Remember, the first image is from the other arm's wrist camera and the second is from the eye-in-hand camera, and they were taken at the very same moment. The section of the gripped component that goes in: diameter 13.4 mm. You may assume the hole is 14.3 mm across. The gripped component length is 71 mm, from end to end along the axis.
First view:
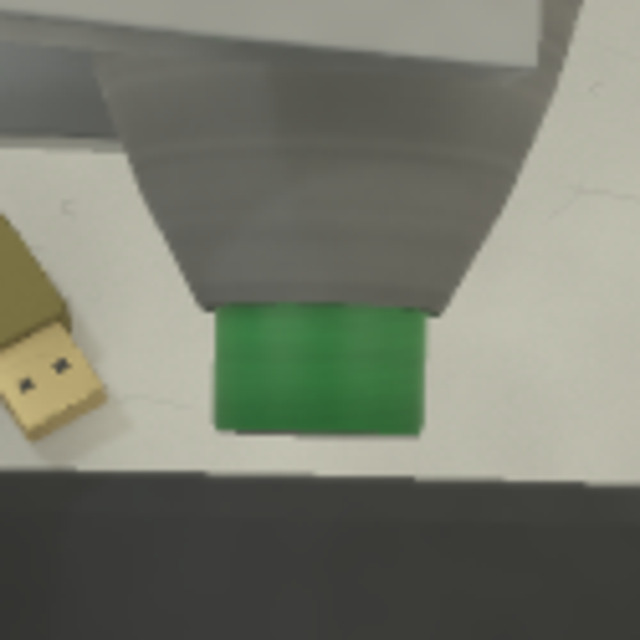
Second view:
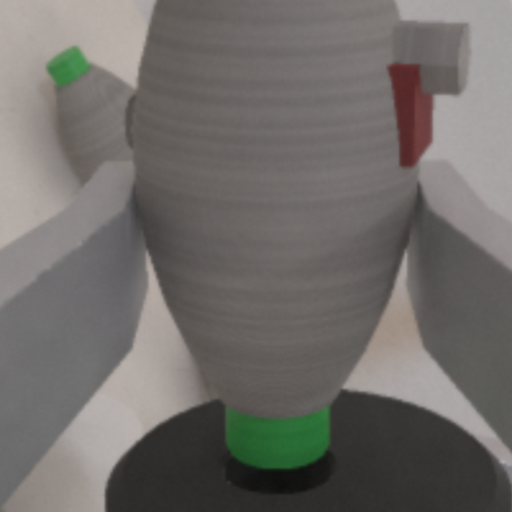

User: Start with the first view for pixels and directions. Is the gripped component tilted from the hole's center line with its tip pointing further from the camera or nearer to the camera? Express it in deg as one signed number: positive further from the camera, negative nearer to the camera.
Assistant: 0
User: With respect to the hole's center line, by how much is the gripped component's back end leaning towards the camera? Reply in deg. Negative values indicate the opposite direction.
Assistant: 0
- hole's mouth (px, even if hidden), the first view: (317, 479)
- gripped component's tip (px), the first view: (318, 434)
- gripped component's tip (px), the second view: (278, 445)
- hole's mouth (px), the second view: (278, 464)
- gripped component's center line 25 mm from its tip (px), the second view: (277, 266)
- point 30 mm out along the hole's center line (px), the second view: (277, 249)
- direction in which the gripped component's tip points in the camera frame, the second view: [0.00, 0.95, 0.32]
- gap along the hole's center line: 2.9 mm
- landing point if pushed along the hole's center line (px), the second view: (278, 464)
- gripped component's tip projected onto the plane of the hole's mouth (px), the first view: (317, 479)
